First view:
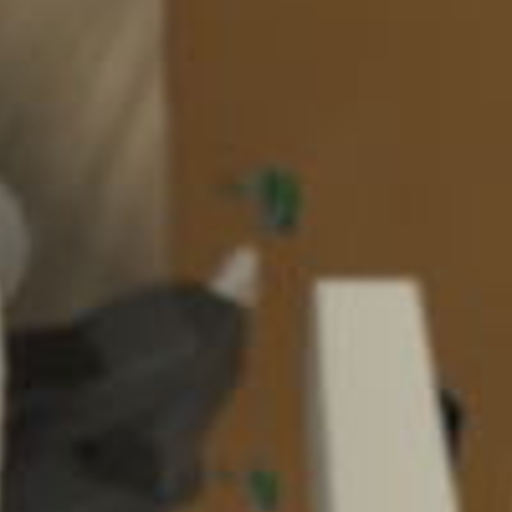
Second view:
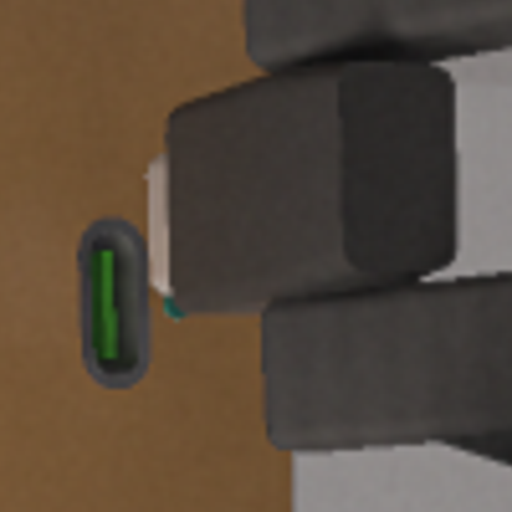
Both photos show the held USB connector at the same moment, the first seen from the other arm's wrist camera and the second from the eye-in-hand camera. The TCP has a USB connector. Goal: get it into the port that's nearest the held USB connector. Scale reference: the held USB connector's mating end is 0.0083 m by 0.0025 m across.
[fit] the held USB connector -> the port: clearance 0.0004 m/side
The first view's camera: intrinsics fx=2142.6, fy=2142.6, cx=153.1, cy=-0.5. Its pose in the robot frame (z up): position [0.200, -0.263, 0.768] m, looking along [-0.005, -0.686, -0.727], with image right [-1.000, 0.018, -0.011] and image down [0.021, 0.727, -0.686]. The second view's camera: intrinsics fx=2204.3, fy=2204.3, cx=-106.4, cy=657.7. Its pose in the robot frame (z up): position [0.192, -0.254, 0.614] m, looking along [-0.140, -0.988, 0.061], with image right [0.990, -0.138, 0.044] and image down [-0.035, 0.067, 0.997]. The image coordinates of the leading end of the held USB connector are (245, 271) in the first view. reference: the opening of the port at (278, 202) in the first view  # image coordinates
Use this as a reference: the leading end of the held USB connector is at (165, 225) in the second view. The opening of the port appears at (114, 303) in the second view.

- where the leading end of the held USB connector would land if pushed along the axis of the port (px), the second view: (114, 239)

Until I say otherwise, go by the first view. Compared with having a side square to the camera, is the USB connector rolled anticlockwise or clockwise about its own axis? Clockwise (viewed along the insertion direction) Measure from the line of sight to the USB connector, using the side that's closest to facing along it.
anticlockwise
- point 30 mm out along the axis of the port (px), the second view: (401, 237)

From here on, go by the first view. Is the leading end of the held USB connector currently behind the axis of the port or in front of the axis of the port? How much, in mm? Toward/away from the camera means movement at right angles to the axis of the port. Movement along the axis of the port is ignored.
3.8 mm behind

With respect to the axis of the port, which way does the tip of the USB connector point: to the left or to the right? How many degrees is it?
1 deg left

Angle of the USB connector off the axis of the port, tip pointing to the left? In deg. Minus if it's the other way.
1
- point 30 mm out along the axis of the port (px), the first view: (126, 434)
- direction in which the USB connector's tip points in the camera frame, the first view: [0.47, -0.63, 0.62]
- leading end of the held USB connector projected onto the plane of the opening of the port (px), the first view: (275, 226)
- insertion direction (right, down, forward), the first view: [0.49, -0.64, 0.60]
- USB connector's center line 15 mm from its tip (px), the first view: (174, 385)
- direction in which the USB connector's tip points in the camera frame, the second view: [-0.36, -0.07, 0.93]
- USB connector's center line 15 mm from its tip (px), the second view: (300, 191)

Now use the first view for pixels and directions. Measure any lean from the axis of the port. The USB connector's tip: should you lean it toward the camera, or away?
toward

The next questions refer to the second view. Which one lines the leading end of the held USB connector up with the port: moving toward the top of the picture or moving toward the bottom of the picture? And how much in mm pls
3.8 mm down

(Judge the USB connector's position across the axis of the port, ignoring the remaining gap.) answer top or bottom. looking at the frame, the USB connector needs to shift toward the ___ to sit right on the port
bottom

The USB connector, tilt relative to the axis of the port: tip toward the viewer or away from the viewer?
away
